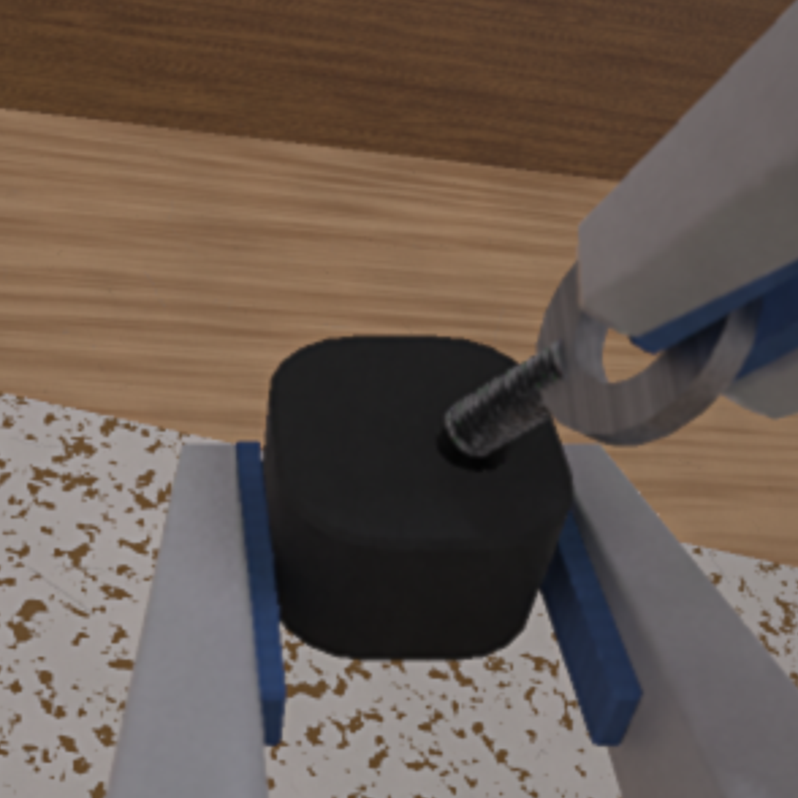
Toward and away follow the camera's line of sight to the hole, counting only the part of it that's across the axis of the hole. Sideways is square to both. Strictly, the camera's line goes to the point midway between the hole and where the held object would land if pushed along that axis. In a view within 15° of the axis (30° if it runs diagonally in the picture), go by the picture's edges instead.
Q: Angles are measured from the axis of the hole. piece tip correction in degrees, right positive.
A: 34

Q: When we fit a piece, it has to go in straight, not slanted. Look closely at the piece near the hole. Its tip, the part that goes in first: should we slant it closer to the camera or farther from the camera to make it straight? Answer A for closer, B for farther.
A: A

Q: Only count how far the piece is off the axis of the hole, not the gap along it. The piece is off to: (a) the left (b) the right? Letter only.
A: a

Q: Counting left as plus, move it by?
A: -0.7 mm

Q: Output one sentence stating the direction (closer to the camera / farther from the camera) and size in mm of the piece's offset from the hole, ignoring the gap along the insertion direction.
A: The piece is 1.3 mm closer to the camera.

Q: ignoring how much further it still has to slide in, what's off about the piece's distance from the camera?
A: it's too close
